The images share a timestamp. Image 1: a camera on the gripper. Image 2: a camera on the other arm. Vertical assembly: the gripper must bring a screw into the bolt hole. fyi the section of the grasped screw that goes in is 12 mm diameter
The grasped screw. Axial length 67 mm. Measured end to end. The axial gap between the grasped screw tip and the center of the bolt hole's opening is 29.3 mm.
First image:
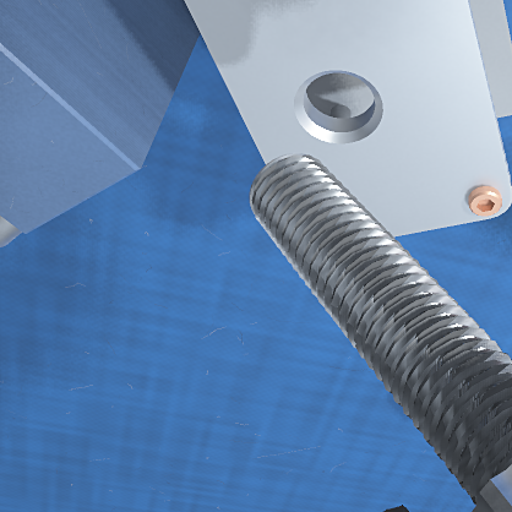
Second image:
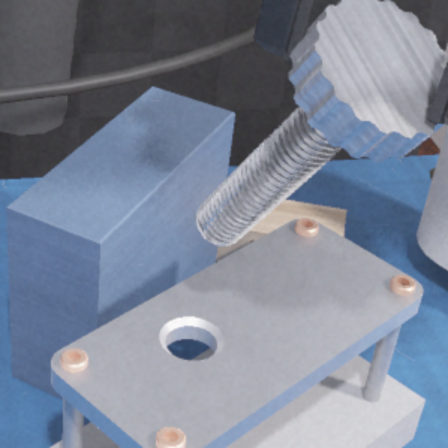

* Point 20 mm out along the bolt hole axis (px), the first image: (329, 181)
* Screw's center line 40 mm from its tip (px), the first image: (449, 375)

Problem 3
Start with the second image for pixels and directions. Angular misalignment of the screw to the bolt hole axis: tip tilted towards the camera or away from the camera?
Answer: Away

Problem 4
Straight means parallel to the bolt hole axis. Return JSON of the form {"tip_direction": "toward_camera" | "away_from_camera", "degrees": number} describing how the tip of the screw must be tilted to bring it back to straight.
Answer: {"tip_direction": "toward_camera", "degrees": 24}
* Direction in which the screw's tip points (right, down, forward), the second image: [-0.35, 0.36, 0.86]
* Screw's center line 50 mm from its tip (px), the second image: (335, 113)

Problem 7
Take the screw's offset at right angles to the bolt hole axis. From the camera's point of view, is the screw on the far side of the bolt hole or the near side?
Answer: The far side

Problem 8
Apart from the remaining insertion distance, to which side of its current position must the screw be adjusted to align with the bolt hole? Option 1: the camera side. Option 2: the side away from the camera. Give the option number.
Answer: 1
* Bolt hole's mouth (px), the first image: (338, 108)
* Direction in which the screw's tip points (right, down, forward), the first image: [-0.54, -0.46, 0.70]
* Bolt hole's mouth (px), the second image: (191, 338)

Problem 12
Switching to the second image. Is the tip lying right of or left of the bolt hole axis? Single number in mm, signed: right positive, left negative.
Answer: 2.8

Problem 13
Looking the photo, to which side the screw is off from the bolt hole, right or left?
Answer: Right
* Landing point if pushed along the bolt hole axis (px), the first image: (309, 75)

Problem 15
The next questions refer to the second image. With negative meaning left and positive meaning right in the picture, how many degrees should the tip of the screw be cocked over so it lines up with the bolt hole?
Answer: 22°

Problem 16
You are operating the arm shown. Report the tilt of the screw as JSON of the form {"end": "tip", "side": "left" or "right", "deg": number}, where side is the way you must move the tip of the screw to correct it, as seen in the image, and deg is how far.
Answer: {"end": "tip", "side": "right", "deg": 22}
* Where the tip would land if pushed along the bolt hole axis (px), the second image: (205, 319)
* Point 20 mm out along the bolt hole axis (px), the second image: (199, 274)
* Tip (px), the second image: (217, 224)
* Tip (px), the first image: (287, 188)

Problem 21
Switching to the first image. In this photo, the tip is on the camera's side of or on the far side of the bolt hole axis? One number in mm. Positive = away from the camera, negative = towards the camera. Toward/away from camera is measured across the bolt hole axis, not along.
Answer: -5.6

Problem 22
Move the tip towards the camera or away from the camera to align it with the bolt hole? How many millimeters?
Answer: Away, 5.6 mm

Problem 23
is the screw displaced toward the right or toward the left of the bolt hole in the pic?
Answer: toward the left

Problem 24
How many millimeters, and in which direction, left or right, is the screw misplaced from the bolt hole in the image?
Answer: 5.9 mm, left

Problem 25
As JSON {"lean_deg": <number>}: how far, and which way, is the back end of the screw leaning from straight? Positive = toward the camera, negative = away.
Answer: {"lean_deg": 13}

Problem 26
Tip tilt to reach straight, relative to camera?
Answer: 13° toward the camera.
